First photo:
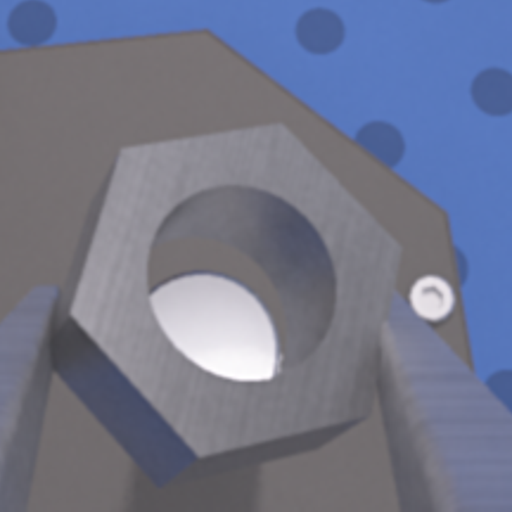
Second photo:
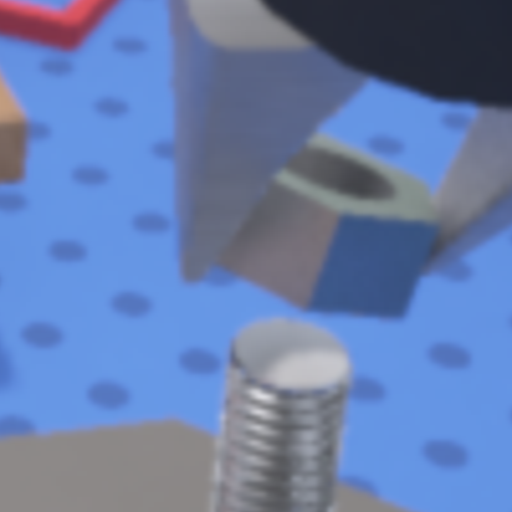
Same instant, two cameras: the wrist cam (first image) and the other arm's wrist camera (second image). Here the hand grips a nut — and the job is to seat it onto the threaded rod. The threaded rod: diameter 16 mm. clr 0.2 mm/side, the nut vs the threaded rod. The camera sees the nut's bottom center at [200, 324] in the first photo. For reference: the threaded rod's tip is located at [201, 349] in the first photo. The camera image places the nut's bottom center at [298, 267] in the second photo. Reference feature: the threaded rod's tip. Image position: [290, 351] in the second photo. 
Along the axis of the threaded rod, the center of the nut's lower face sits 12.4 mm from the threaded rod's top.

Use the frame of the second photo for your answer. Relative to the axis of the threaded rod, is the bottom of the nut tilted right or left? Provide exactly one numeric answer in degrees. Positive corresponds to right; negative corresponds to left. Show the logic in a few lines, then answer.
Bottom at [298, 267]
10 mm back along its center line: [323, 196]
If it were straight, that would be at [306, 200]
The difference has a component of 16.8 px right
At about 8.29 px/mm, that's 16.8 / 8.29 = 2.0 mm
Its tail end leans asin(2.0 / 10) = 12° that way, so its bottom points left
Answer: -12

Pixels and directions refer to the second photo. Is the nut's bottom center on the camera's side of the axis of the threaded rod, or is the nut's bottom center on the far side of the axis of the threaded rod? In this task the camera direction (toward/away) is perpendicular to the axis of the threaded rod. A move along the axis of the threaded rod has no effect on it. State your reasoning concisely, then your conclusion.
Bottom at [298, 267], threaded rod at [290, 351]
Gap along the axis ≈ 12.4 mm
Pushed straight on, it lands at [289, 347]
Its miss has a component of 3.3 px away from the camera
Scale that way ≈ 4.53 px/mm
Offset = 3.3 / 4.53 = 0.7 mm
Answer: far side

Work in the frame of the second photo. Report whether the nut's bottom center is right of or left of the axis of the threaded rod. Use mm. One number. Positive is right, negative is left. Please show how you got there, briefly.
Bottom at [298, 267], threaded rod at [290, 351]
Gap along the axis ≈ 12.4 mm
Pushed straight on, it lands at [289, 347]
Its miss has a component of 1.7 px left
Scale that way ≈ 8.04 px/mm
Offset = 1.7 / 8.04 = 0.2 mm
Answer: -0.2

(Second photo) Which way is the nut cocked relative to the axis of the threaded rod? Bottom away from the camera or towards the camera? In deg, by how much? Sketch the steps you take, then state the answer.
If it were straight, the nut would be seen about 57° from end-on
It's seen about 70° from end-on
Its tail end leans 70 - 57 = 13° away from the camera, so its bottom points towards the camera
Answer: towards, 13°

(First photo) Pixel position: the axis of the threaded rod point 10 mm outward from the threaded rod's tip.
[200, 336]

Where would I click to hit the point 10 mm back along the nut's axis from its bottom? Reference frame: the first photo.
[231, 291]

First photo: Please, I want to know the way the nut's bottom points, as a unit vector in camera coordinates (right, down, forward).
[-0.27, 0.49, 0.83]

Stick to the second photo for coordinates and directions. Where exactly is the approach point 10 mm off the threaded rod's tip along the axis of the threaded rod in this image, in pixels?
[298, 286]

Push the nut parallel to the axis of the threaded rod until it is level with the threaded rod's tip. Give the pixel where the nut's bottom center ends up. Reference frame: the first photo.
[201, 341]

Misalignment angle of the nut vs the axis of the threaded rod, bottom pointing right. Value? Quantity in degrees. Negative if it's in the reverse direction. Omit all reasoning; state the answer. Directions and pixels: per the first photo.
-15
